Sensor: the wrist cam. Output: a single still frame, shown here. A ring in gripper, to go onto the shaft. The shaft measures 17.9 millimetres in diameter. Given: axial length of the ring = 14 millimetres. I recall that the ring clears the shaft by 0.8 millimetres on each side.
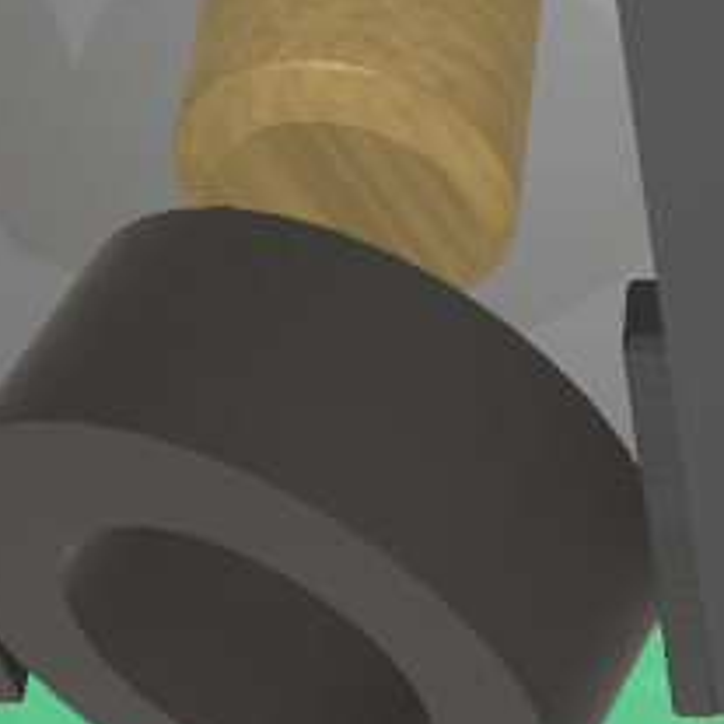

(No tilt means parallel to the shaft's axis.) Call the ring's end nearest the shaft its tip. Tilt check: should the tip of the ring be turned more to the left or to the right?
left
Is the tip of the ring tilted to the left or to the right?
The tip is tilted to the right.
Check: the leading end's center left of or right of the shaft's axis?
right
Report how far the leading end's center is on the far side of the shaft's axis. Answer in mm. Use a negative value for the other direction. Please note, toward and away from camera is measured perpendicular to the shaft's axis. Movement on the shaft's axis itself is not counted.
1.6
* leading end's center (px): x=378, y=458
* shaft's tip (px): x=342, y=221
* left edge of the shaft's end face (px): x=205, y=192
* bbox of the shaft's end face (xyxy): [206, 121, 475, 313]
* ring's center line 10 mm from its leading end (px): x=288, y=604
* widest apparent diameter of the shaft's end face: 276 px
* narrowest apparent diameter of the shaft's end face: 182 px
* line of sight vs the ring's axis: 58°
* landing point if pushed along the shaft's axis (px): x=405, y=256
